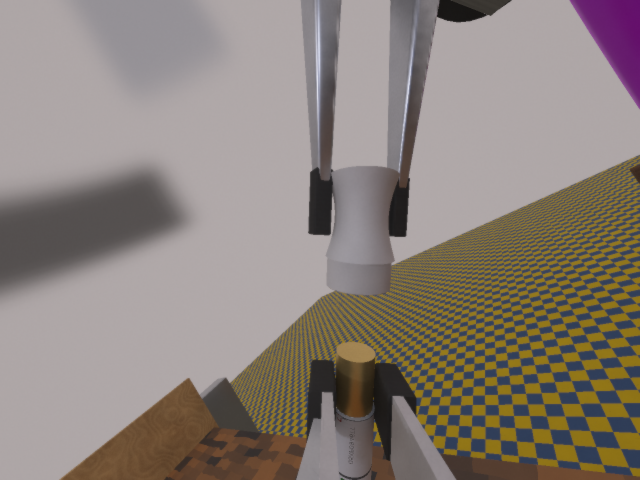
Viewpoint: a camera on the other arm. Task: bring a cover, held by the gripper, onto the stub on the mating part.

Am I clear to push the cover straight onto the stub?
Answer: Yes. It's lined up and straight, so guide it straight on.
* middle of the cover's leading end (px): [357, 286]
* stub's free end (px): [355, 351]
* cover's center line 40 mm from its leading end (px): [362, 183]
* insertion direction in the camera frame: [-0.03, 1.00, 0.07]
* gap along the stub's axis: 26.5 mm
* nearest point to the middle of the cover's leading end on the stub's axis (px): [358, 286]
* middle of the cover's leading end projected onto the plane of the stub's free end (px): [354, 351]
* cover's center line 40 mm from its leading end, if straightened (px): [362, 183]
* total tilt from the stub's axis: 0°
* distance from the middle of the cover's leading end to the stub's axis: 0.5 mm
